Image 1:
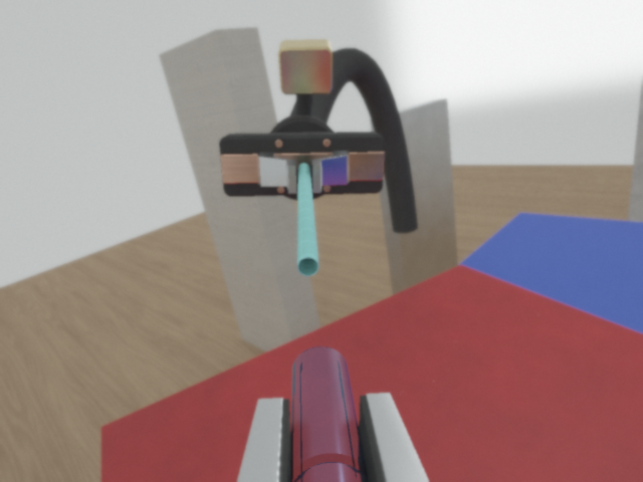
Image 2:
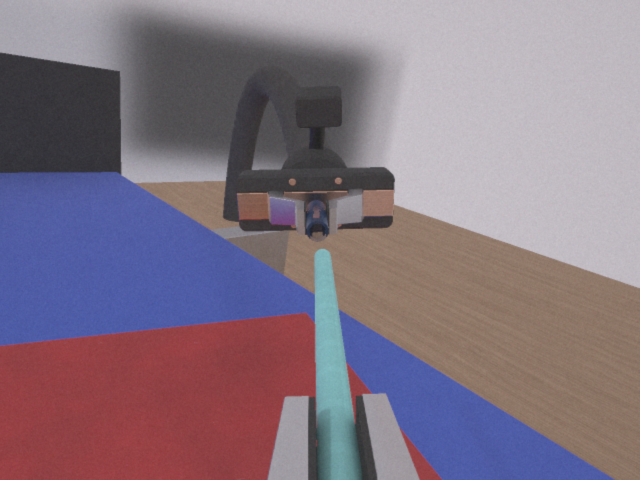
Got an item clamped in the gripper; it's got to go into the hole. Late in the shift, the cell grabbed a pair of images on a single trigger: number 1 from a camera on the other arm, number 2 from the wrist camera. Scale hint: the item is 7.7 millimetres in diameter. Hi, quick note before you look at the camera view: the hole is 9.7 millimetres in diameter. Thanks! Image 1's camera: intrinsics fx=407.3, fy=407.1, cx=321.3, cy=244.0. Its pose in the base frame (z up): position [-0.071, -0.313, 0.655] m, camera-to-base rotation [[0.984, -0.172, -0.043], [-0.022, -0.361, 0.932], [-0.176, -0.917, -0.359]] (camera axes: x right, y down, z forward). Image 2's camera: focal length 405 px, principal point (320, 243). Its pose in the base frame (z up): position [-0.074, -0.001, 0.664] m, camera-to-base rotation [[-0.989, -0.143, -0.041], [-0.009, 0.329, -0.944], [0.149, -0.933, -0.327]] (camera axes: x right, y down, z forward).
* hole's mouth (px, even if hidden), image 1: (319, 369)

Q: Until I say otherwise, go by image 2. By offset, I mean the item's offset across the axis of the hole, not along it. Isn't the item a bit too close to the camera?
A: Yes

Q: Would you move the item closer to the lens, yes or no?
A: No

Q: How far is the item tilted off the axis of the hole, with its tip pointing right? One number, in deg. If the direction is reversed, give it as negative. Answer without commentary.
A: 0
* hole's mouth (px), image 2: (317, 231)
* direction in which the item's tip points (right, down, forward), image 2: [-0.02, -0.27, 0.96]
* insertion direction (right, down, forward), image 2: [-0.03, -0.34, 0.94]
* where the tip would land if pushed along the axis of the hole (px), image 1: (313, 353)
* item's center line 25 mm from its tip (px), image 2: (323, 274)
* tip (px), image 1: (308, 266)
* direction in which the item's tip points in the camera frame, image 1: [0.05, 0.42, -0.91]

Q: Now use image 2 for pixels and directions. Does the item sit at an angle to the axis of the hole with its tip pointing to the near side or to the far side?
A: far side

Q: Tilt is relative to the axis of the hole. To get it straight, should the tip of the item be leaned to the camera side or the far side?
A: Lean it 5° to the camera side.
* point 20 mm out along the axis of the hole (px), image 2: (318, 242)
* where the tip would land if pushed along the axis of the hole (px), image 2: (319, 223)

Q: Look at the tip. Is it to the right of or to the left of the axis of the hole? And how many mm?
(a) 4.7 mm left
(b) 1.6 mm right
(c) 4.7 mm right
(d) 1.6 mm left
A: b
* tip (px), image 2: (322, 256)

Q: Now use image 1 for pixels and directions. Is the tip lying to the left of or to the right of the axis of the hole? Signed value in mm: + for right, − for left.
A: -1.2
